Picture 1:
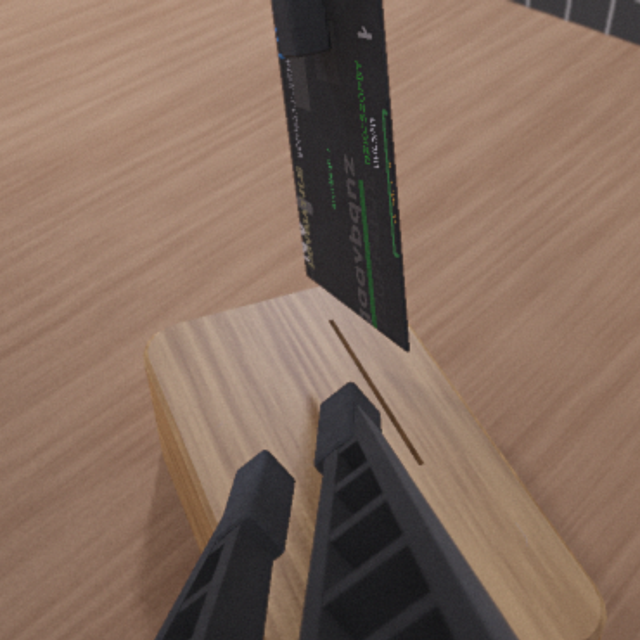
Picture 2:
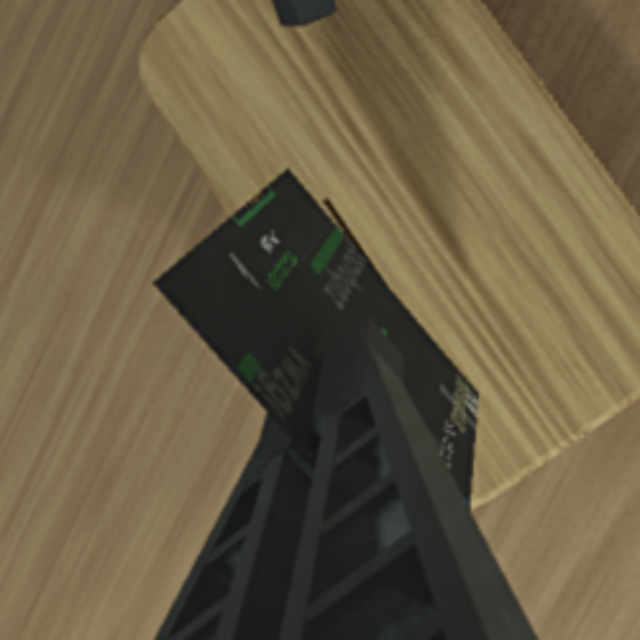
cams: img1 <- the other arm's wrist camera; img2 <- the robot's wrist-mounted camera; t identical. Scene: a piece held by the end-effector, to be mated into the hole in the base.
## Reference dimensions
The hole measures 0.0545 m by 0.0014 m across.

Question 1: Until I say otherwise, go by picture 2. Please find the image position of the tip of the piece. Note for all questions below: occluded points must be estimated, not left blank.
[383, 283]

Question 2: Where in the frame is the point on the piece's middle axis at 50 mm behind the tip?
[349, 365]

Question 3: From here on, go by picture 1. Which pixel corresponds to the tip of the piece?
[353, 310]

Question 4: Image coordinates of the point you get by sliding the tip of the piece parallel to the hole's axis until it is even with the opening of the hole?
[351, 393]

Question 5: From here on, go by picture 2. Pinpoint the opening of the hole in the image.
[398, 305]

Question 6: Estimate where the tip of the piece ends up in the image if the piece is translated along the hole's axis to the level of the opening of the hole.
[419, 288]

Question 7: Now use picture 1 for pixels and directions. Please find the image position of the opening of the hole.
[372, 387]

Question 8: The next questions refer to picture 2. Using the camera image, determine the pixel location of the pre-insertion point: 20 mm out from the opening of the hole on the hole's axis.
[369, 303]

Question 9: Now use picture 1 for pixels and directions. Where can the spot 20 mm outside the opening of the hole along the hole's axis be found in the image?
[375, 325]

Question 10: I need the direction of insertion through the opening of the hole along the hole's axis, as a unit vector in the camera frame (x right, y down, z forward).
[-0.02, 0.69, 0.72]

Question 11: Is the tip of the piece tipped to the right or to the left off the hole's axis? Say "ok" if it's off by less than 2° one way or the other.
right

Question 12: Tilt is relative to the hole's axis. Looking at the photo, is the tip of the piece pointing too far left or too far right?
It's pointing too far right.

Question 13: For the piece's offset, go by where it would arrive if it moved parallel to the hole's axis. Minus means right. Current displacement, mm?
5 mm

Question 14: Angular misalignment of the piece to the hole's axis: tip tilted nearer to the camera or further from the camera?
nearer

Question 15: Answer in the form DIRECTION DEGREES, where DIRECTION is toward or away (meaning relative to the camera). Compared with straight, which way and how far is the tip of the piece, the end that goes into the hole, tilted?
toward 18

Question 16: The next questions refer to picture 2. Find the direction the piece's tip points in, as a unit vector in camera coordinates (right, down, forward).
[0.08, -0.27, 0.96]

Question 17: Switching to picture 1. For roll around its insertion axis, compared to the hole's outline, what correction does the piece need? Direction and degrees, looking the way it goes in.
Clockwise 2°

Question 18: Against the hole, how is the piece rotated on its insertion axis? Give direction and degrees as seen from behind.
Anticlockwise 2°

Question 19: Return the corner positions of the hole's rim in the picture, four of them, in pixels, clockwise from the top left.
[329, 322], [334, 321], [423, 461], [417, 463]

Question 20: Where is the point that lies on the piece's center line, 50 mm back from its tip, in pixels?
[328, 77]

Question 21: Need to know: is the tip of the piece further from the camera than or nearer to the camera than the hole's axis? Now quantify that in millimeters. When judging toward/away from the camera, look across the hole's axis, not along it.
nearer, 2 mm

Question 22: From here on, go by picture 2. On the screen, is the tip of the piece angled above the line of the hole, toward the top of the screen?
Yes
